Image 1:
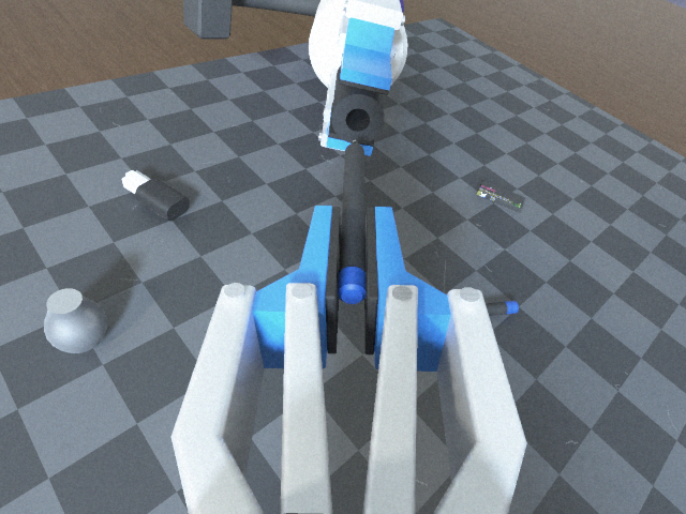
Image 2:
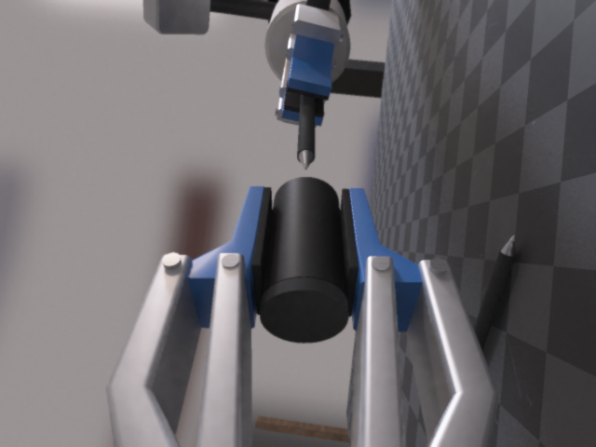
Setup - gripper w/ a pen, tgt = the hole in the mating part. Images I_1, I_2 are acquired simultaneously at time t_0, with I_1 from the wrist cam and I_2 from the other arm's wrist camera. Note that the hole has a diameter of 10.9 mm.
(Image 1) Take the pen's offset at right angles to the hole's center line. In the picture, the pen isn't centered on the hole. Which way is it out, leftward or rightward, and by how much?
Leftward, 1.2 mm
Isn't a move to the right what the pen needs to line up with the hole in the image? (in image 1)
Yes
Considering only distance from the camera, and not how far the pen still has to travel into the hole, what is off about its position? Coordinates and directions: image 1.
It is too close to the camera
